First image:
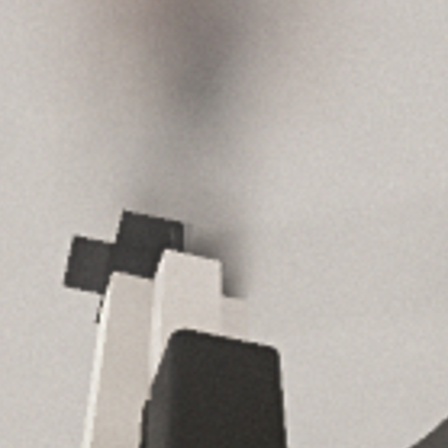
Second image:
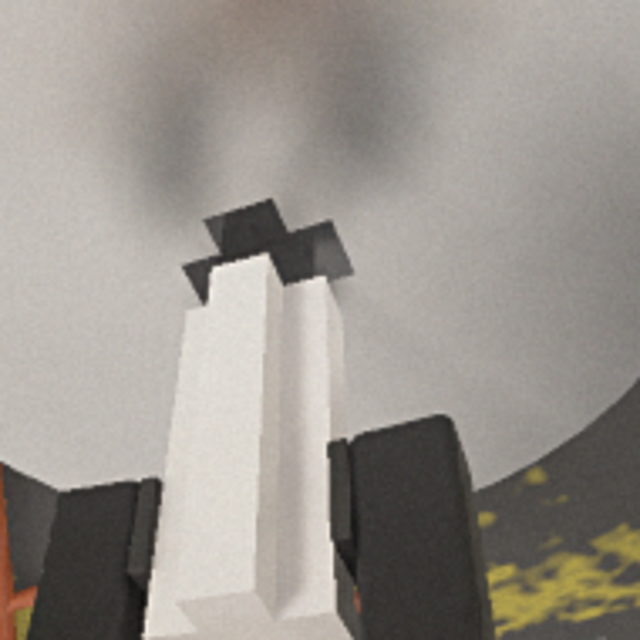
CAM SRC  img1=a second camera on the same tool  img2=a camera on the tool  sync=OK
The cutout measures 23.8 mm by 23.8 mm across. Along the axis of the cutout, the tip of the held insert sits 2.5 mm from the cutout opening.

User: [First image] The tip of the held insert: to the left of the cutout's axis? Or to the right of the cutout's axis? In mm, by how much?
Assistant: right, 5.4 mm
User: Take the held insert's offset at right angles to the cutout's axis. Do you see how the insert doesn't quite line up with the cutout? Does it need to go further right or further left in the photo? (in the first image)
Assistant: It needs to go further left.
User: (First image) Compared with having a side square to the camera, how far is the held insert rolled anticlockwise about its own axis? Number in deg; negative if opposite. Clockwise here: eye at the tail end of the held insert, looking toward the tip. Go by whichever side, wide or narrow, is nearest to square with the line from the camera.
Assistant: -13.3
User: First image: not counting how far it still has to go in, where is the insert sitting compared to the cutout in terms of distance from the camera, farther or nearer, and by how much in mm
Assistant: farther, 3.7 mm
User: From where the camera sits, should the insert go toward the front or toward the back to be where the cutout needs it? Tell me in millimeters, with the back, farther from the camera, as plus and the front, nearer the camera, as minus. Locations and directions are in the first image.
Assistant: -3.7 mm
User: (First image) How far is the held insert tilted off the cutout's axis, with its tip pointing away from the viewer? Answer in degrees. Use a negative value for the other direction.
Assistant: 0.0
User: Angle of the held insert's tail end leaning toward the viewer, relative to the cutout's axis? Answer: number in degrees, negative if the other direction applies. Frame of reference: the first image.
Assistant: 0.0
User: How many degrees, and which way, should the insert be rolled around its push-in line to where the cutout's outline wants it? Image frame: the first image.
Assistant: 2.4° counterclockwise.
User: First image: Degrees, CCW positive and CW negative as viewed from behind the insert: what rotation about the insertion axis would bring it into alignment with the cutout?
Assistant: 2.4°
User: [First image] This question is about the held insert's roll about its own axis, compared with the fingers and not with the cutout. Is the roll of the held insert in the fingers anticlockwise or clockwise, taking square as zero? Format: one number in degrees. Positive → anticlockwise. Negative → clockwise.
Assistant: 0.0
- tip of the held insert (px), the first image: (173, 306)
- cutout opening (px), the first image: (141, 276)
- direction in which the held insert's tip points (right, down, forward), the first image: [0.02, -0.46, 0.89]
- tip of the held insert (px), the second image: (264, 314)
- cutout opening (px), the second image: (268, 270)
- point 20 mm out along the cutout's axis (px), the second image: (264, 362)
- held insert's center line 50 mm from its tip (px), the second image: (252, 596)
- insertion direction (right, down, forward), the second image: [0.02, -0.46, 0.89]
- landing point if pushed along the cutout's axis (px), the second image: (265, 303)
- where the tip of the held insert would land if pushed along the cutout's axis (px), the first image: (174, 296)
